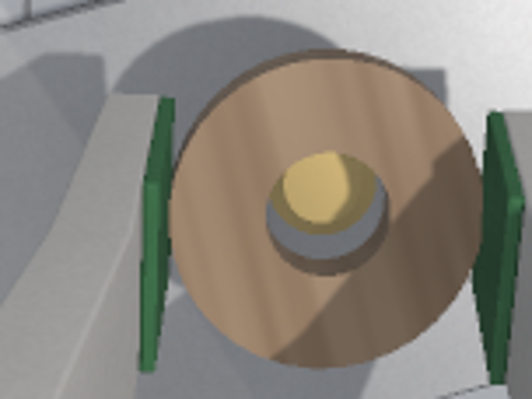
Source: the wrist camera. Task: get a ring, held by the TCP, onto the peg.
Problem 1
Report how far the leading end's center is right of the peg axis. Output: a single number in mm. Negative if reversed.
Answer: 0.0

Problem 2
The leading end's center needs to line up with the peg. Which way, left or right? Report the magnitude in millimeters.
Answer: 0.0 mm

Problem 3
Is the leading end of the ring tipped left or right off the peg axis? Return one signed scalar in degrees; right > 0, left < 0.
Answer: -4

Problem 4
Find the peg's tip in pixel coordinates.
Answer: [322, 184]

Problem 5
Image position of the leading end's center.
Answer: [323, 199]

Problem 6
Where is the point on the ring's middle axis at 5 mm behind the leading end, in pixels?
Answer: [328, 213]

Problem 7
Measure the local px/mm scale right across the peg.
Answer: 8.6

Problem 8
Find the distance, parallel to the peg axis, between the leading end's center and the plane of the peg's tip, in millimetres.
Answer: Can't tell exactly from nearly end-on: probably 0 to 12 mm. A look from the side would settle it.

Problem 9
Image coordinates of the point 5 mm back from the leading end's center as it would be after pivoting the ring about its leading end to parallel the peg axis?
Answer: [324, 211]

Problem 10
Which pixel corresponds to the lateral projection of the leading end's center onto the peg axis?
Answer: [323, 199]

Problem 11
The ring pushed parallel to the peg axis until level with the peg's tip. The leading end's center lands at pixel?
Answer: [322, 184]

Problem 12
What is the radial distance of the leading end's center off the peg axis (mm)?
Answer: 0.1 mm
